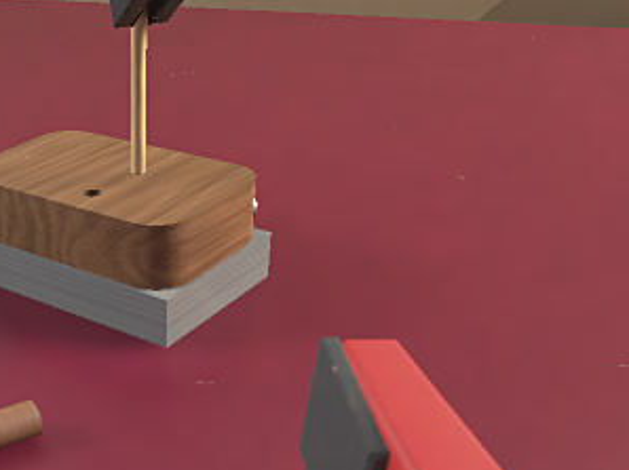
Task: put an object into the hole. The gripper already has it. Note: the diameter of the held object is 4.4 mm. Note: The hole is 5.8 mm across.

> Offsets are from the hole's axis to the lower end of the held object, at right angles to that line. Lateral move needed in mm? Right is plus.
-14 mm

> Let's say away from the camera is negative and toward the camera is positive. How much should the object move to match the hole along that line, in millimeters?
+10 mm

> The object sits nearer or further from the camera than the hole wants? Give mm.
Further, 10 mm.

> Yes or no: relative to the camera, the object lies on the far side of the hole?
Yes
